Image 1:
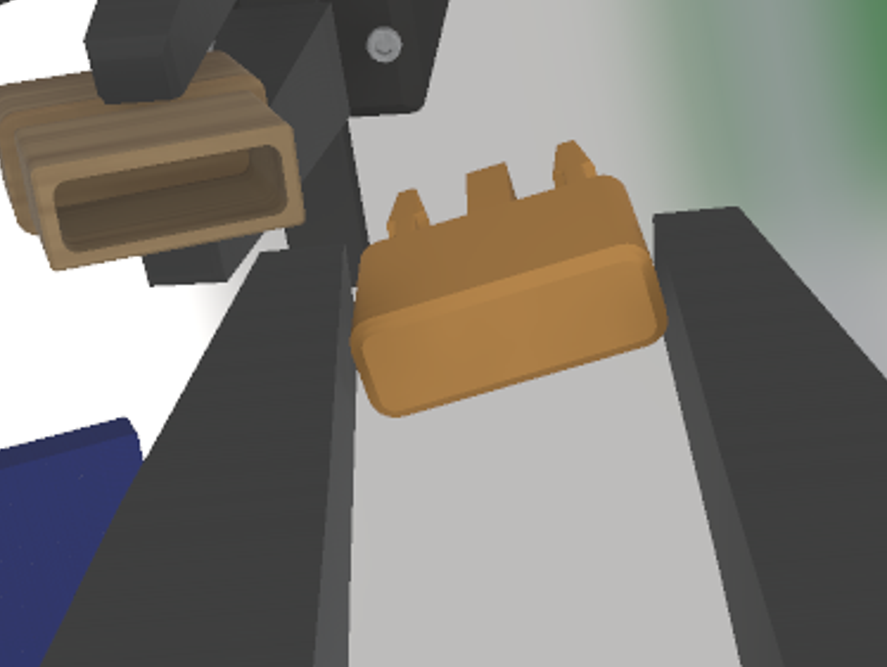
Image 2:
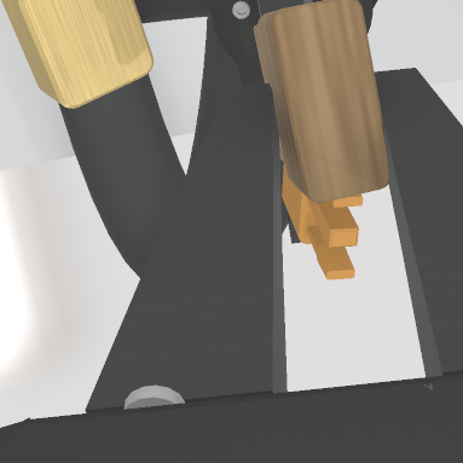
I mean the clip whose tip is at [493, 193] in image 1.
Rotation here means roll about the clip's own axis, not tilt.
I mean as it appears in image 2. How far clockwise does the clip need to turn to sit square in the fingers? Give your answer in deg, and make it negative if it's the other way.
-12

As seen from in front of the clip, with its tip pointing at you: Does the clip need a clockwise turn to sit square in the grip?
No

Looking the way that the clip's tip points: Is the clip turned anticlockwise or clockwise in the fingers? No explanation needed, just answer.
Anticlockwise
